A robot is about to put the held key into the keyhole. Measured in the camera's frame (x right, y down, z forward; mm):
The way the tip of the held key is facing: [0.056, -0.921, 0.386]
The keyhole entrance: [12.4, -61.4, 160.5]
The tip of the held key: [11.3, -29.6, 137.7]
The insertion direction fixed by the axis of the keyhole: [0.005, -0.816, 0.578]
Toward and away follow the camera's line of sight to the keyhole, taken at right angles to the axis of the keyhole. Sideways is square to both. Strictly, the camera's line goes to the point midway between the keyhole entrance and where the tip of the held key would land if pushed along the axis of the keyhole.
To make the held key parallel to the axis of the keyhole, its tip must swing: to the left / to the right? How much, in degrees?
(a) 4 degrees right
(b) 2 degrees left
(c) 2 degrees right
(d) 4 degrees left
d
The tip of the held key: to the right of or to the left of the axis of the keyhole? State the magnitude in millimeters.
left, 0.9 mm
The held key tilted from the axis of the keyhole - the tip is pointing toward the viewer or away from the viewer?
toward
